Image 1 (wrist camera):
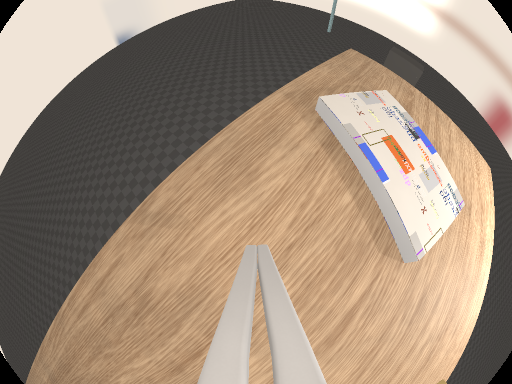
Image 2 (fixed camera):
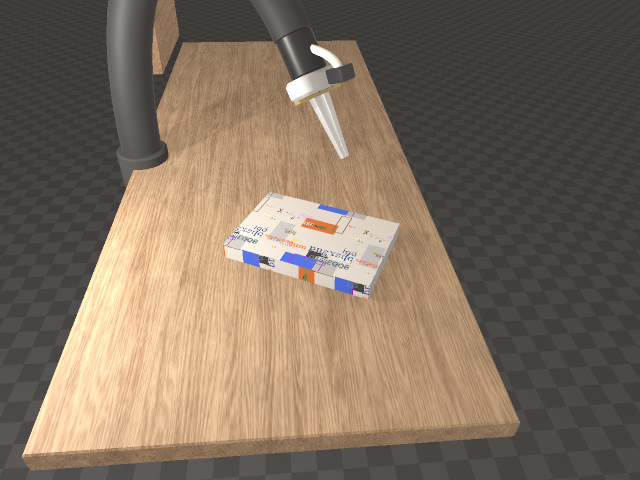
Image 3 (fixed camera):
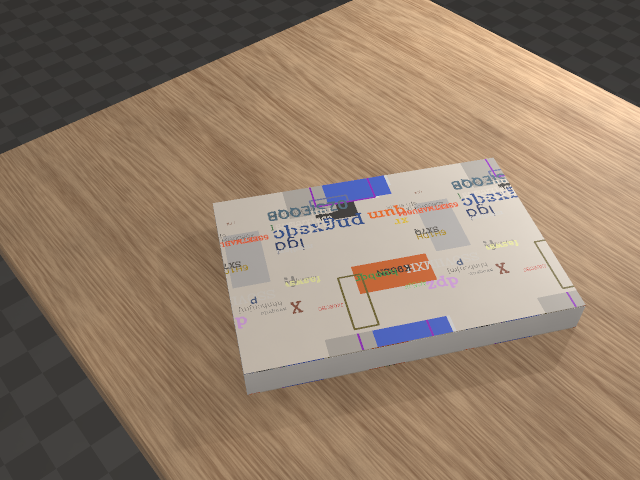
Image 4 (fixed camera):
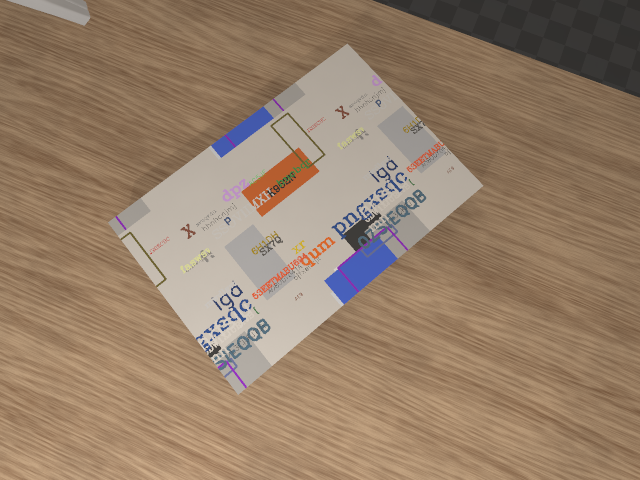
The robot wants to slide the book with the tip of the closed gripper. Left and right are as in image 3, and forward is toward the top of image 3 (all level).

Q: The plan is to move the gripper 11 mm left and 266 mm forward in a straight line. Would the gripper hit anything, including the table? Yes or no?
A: No
